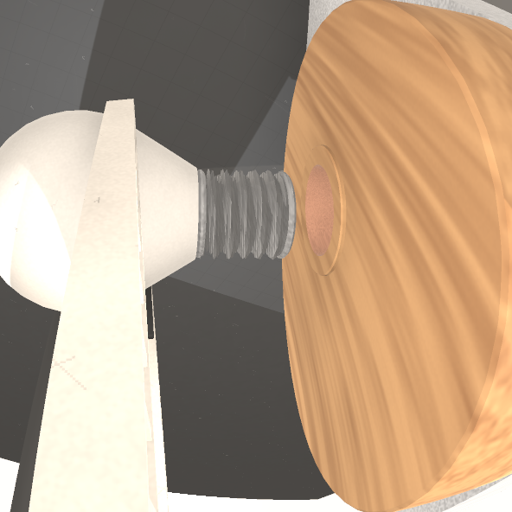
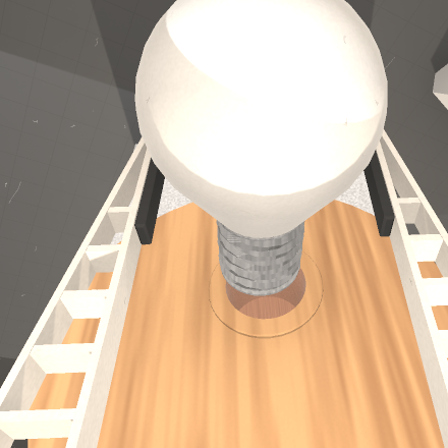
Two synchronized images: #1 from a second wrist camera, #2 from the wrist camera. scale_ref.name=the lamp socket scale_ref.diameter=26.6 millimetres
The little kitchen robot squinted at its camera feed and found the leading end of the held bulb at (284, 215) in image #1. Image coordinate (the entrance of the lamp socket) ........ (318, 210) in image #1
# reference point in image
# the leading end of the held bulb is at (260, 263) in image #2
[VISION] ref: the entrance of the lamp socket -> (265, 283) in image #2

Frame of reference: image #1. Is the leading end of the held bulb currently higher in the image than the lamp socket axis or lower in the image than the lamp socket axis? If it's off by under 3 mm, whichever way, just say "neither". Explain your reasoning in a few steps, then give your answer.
Leading end at (284, 215), lamp socket at (318, 210)
Gap along the axis ≈ 10.1 mm
Pushed straight in, it lands at (317, 214)
Its miss has a component of 3.9 px toward the bottom of the picture
Scale that way ≈ 3.44 px/mm
Offset = 3.9 / 3.44 = 1.1 mm
Answer: neither
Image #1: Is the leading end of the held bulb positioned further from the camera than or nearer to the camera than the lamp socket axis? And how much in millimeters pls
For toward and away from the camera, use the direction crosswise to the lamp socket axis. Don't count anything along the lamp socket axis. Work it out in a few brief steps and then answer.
Image #1: leading end at (284, 215), lamp socket at (318, 210)
Image #2: leading end at (260, 263), lamp socket at (265, 283)
Let g be the gap along the axis, d the offset away from image #1's camera, and s the offset downward in image #1
s ≈ 1.1 mm
In image #1 it looks 9.9 mm out along the axis: 0.95 g + 0.32 d = 9.9
In image #2 it looks -1.4 mm across the axis (right is positive): -0.66 d - 0.75 s = -1.4
Solving: g = 10.1 mm, d = 0.9 mm
Answer: further, 0.9 mm
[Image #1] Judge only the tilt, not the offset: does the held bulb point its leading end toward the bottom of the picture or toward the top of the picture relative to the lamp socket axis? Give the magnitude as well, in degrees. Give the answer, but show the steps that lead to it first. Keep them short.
Leading end at (284, 215)
50 mm back along its center line: (111, 212)
If it were straight, that would be at (112, 219)
The difference has a component of 7.0 px toward the top of the picture
At about 3.48 px/mm, that's 7.0 / 3.48 = 2.0 mm
Its rear end leans asin(2.0 / 50) = 2° that way, so its leading end points toward the bottom of the picture
Answer: down, 2°
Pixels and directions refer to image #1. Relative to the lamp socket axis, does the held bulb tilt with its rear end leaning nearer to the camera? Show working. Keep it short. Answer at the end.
If it were straight, the held bulb would be seen about 76° from end-on
It's seen about 75° from end-on
Its rear end leans 76 - 75 = 1° nearer to the camera, so its leading end points further from the camera
Answer: yes
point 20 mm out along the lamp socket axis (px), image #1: (251, 211)
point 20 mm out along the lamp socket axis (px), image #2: (263, 242)
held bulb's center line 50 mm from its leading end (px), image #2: (262, 133)
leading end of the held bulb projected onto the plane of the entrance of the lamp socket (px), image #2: (261, 283)
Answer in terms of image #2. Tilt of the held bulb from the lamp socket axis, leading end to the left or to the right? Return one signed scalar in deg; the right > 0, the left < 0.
-3
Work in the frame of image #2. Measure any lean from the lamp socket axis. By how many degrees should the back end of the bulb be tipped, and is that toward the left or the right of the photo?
3°, toward the left.
